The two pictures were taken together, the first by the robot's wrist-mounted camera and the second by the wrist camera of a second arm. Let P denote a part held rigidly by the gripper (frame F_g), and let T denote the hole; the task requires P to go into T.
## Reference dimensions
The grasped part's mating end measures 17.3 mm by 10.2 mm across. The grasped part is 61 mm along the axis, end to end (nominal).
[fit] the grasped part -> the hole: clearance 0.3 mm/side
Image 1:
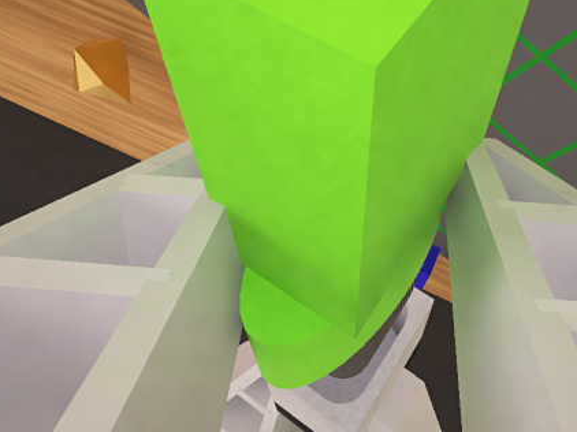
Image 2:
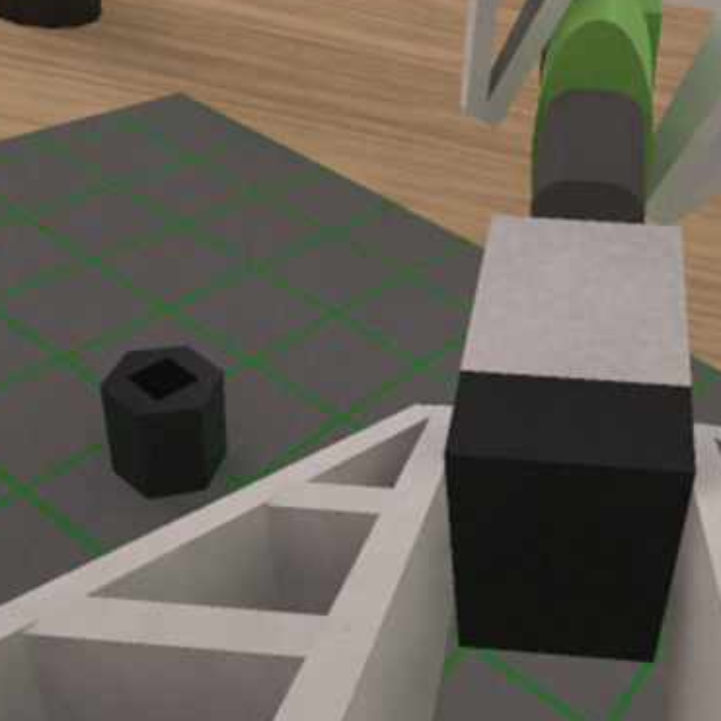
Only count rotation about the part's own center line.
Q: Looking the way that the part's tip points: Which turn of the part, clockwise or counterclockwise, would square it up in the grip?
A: counterclockwise
